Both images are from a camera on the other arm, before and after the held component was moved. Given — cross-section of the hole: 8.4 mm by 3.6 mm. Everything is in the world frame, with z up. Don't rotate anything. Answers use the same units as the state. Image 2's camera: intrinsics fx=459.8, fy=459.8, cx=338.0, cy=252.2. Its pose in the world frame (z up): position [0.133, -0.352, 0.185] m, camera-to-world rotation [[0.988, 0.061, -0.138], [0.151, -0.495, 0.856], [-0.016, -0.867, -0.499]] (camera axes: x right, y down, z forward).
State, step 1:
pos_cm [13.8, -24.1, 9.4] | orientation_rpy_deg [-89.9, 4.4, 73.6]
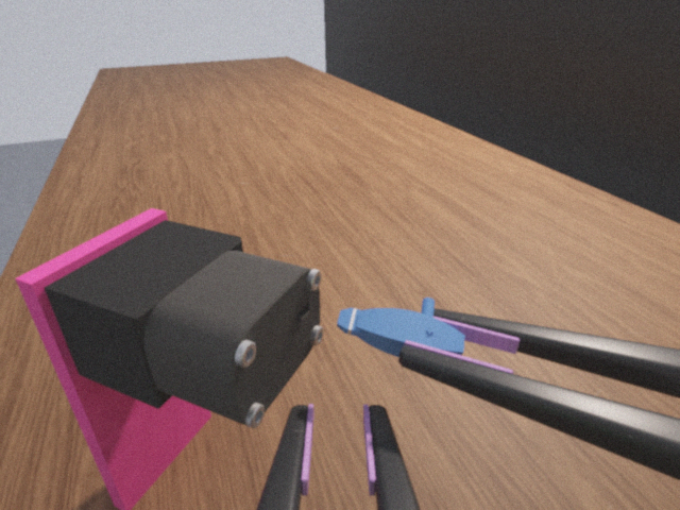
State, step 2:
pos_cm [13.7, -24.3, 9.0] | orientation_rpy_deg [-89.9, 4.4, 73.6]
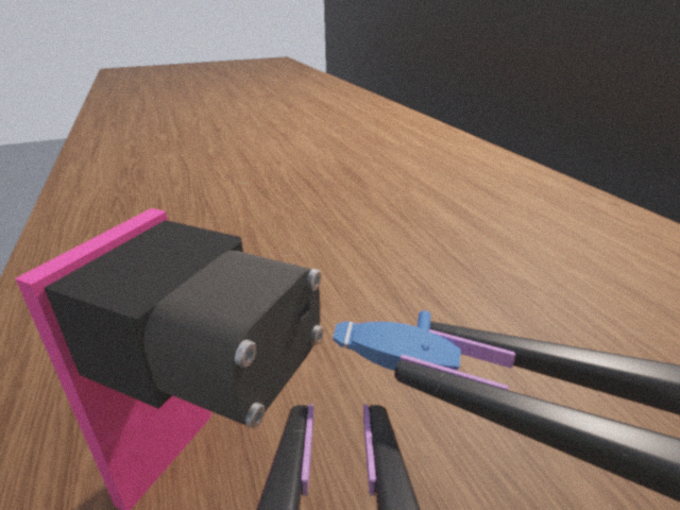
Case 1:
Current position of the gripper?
[13.7, -24.3, 9.0]
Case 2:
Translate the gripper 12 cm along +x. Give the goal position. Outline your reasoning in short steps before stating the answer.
Now at [13.7, -24.3, 9.0]
Move by [12.0, 0.0, 0.0]
x: 13.7 + 12.0 = 25.7
y: -24.3 + 0.0 = -24.3
z: 9.0 + 0.0 = 9.0
So: [25.7, -24.3, 9.0]
